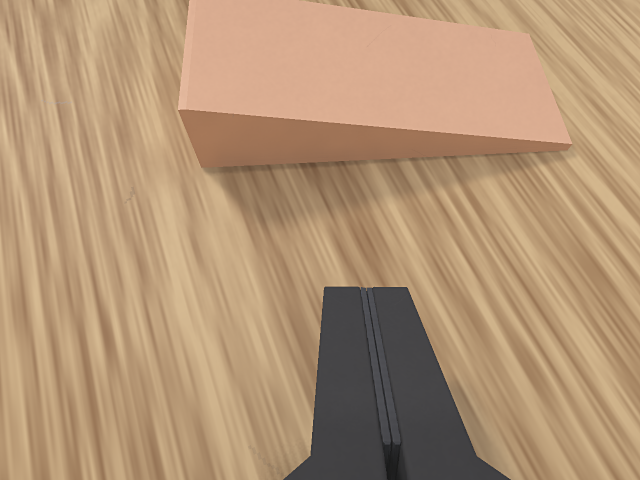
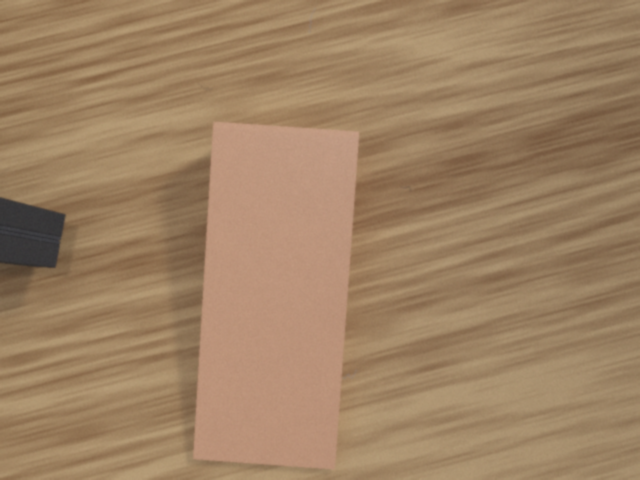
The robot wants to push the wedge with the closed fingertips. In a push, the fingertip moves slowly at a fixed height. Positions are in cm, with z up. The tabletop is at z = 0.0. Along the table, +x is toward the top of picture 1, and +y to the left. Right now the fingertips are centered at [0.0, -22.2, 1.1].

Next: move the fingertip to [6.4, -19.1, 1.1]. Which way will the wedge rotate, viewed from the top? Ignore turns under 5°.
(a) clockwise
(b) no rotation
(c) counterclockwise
a

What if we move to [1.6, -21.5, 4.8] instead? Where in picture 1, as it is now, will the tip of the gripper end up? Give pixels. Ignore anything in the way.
[336, 172]

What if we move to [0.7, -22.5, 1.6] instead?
[379, 290]

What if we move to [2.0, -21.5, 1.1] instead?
[333, 249]
